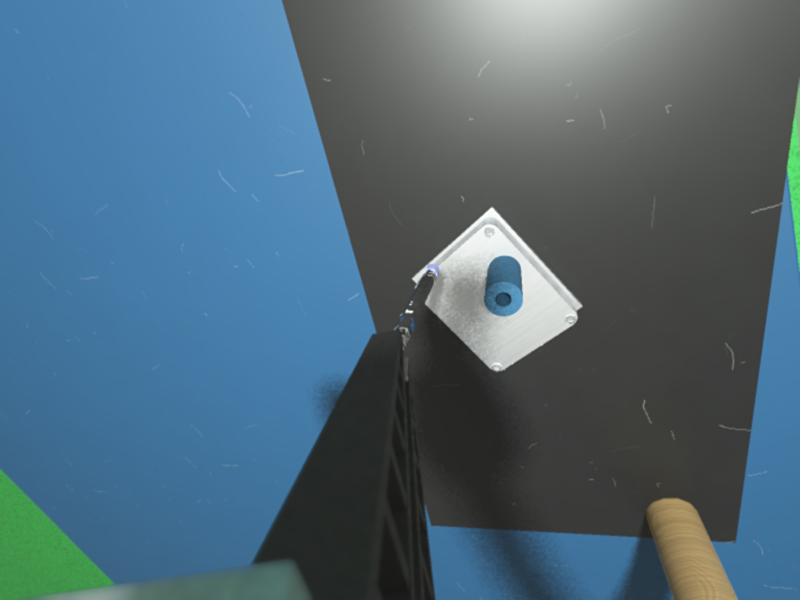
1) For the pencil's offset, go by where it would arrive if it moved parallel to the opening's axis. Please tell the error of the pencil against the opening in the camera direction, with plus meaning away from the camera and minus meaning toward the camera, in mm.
-14.4 mm
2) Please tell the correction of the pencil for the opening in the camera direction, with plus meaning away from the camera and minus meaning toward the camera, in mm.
+14.4 mm
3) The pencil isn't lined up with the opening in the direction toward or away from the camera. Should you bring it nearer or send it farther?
Farther
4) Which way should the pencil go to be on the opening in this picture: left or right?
right
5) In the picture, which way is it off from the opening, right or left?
left
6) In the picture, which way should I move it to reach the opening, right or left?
right
